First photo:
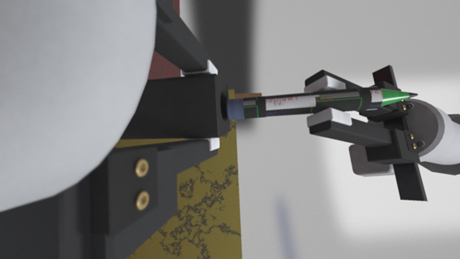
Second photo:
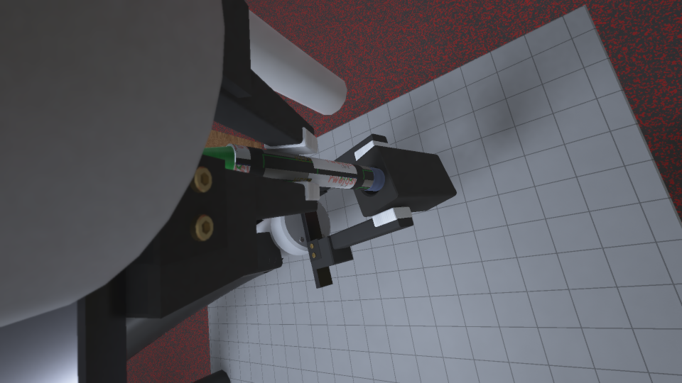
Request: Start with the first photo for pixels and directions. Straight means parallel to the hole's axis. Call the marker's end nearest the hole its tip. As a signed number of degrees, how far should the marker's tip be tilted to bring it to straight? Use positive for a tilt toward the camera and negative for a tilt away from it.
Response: -4°
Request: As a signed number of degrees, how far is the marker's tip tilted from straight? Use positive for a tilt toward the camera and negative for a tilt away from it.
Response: +4°
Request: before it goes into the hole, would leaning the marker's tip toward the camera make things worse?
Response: yes
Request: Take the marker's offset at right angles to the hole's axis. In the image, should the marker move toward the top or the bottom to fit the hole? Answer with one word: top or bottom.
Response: top
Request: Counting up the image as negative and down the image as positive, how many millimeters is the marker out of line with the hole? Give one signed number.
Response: +3.0 mm
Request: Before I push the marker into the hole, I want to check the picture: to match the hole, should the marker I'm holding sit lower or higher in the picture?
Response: higher
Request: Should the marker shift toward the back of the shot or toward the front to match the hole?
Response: Toward the front
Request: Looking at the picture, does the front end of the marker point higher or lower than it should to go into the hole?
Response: lower
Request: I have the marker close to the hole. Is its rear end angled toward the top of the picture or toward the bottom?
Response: Top
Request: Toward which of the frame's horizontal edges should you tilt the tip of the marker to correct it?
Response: Toward the top edge
